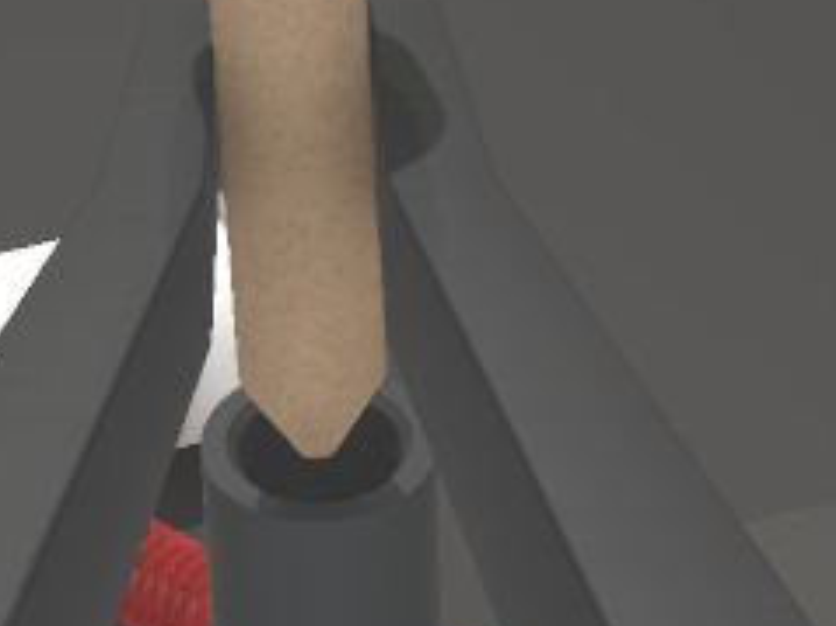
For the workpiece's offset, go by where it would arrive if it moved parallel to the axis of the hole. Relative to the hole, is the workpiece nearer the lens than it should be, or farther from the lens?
Nearer
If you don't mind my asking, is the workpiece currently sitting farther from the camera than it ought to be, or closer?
closer
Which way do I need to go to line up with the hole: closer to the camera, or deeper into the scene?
Deeper into the scene.
